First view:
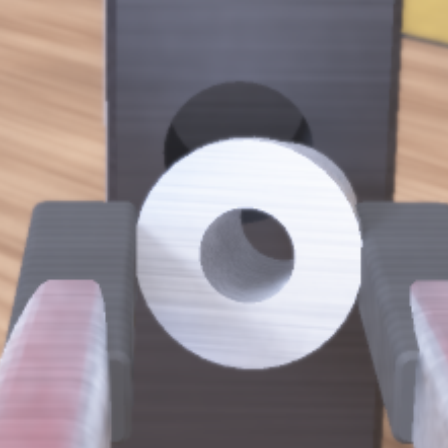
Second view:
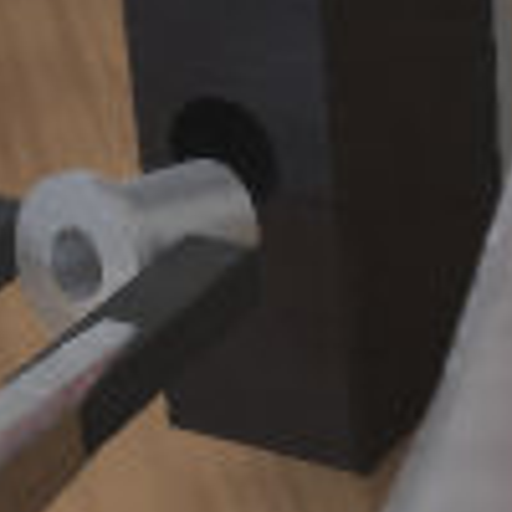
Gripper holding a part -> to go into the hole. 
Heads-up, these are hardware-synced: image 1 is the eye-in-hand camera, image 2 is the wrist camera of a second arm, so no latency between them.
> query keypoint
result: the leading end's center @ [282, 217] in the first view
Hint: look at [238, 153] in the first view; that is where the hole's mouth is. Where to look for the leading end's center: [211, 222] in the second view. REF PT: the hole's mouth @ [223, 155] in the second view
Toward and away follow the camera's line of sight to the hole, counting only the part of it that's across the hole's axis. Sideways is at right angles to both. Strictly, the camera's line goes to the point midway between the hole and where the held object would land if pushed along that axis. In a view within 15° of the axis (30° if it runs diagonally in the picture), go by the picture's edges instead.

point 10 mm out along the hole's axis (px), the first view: [240, 186]
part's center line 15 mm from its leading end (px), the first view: [256, 246]
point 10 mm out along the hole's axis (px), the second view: [172, 192]
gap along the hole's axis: 9 mm
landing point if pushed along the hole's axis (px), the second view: [255, 188]
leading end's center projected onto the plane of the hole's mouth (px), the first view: [279, 187]

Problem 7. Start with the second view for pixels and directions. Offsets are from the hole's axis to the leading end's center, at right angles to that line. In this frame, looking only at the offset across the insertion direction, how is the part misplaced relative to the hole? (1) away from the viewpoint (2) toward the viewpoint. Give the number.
2

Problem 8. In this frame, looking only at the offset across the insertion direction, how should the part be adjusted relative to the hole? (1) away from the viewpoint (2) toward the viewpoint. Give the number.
1

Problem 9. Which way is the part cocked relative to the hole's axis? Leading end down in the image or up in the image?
down

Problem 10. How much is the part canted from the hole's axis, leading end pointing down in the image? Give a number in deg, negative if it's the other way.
+15.5

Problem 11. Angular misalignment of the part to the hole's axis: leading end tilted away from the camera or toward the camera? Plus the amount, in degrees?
toward, 2.3°

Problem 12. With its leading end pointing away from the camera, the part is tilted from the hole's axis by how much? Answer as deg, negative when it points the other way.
-2.3

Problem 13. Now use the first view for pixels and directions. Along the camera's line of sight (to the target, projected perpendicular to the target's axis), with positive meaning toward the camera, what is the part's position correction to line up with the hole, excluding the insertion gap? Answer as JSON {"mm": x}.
{"mm": 4}
